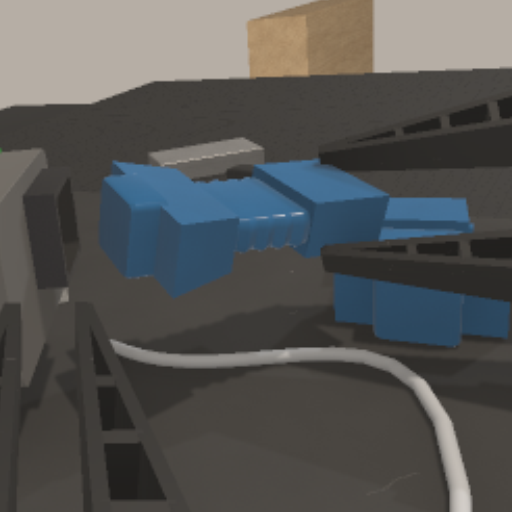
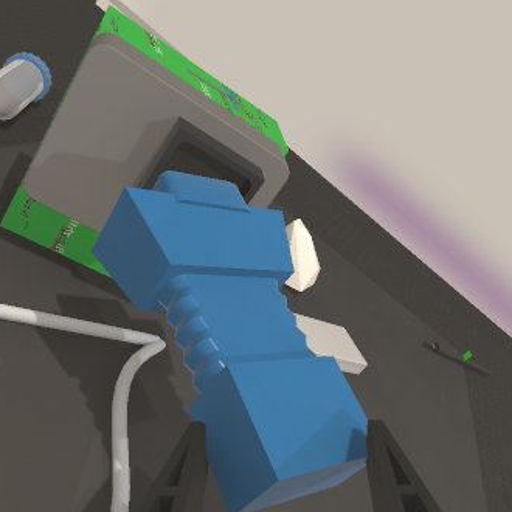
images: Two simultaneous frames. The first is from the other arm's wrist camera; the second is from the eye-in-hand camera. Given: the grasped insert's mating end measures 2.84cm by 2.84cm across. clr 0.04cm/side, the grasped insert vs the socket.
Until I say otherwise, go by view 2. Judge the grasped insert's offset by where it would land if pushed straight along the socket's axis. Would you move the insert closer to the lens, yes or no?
No
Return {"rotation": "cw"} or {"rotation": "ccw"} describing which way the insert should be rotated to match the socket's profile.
{"rotation": "cw"}
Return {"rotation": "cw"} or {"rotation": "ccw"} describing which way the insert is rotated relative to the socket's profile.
{"rotation": "ccw"}
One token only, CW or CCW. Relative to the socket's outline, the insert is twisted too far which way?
CCW
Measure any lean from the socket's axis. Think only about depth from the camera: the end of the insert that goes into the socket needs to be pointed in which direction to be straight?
Away from the camera
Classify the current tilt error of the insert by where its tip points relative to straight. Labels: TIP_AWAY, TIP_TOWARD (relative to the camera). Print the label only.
TIP_TOWARD
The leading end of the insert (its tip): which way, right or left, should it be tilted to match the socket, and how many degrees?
Right, 18°
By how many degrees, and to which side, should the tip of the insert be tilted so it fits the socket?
18° to the right
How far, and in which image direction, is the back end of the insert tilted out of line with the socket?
18° to the right
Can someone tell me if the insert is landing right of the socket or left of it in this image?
It's landing left of it.
